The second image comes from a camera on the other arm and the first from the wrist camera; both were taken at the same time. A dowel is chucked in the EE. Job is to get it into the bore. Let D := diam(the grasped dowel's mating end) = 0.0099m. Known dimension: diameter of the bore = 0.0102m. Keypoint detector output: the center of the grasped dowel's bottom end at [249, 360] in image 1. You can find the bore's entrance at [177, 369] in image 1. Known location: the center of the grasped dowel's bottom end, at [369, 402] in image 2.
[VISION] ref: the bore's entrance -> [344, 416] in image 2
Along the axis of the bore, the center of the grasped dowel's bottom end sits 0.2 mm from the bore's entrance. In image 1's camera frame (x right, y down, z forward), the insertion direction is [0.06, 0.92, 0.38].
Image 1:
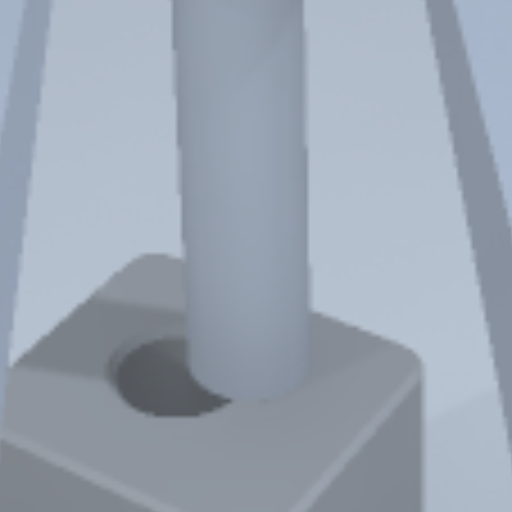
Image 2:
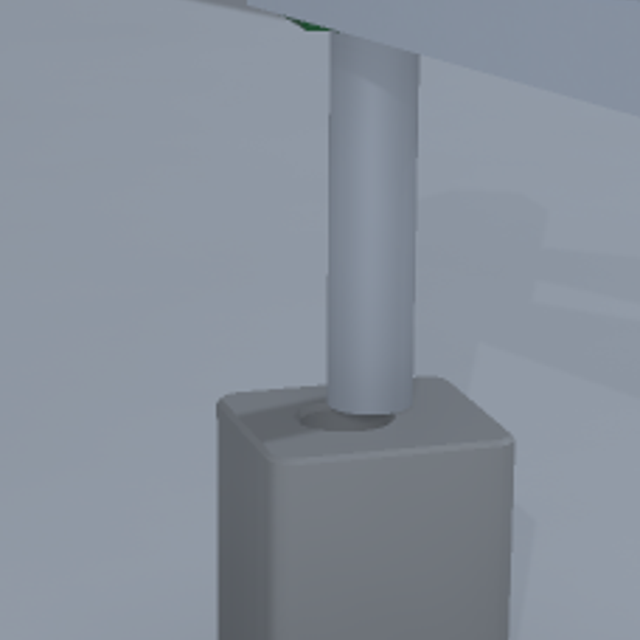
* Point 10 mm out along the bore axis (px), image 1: [172, 266]
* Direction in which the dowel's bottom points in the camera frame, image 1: [0.06, 0.92, 0.38]
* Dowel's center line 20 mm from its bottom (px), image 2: [372, 231]
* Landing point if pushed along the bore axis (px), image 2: [369, 403]
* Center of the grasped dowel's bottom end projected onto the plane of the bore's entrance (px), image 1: [249, 361]
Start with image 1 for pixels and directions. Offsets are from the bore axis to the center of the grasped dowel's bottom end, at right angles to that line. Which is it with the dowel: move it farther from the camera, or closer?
Move it closer to the camera, 0.8 mm.
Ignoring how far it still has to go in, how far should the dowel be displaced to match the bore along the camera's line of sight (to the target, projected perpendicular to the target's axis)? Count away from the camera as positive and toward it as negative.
-0.8 mm
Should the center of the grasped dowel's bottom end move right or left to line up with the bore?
Left
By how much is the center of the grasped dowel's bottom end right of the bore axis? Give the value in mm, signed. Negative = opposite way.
5.8
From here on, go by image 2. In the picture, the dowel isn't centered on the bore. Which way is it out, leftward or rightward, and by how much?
Rightward, 2.9 mm
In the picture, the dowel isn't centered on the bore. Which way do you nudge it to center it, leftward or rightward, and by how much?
Leftward, 2.9 mm
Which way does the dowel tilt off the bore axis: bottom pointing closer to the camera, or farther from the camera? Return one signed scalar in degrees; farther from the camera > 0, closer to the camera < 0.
0
